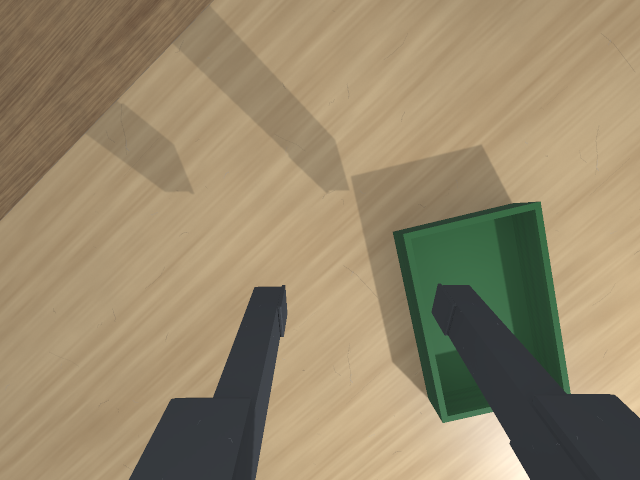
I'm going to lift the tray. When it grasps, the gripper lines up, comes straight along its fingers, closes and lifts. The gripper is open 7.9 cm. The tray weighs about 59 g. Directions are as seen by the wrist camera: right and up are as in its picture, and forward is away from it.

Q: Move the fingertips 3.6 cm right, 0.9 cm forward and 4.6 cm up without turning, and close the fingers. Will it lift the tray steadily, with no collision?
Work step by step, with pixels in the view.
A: Open fingertips: (352, 215) and (490, 213)
Their height above the table: 3.2 cm
Way in: clear.
Between the pads: nothing. They close 0.6 cm short of it.
Answer: No.
